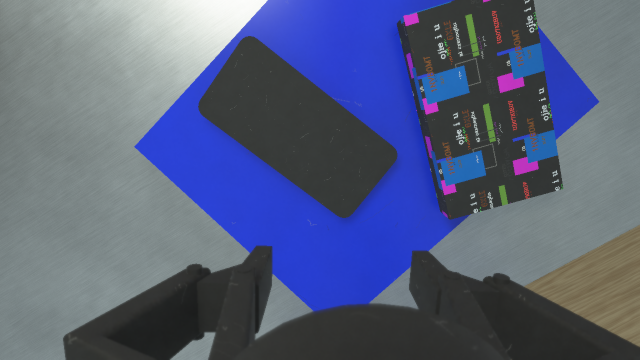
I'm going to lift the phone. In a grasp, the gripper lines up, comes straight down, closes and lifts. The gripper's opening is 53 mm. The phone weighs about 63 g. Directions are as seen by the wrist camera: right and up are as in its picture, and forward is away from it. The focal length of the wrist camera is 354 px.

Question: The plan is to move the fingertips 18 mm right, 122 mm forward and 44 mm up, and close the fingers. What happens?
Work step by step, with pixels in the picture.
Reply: Open fingertips: (319, 165) and (392, 167)
Their height above the table: 14 mm
Way in: clear.
Between the pads: nothing. They close 6 mm short of it.
Answer: The fingers miss it, and close on air.

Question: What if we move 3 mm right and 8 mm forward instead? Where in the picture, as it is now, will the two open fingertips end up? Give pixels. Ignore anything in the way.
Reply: (282, 261) and (413, 265)

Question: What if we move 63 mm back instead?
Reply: (231, 339) and (487, 347)

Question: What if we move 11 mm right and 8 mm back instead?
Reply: (299, 271) and (445, 275)

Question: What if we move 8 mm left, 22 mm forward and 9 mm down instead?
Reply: (261, 274) and (380, 278)

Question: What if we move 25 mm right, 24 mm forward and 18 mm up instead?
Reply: (335, 213) and (452, 216)

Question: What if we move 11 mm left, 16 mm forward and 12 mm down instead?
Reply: (252, 285) and (376, 289)

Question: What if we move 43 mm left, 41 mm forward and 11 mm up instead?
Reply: (196, 223) and (302, 226)

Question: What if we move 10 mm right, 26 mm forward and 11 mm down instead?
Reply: (302, 277) and (418, 280)
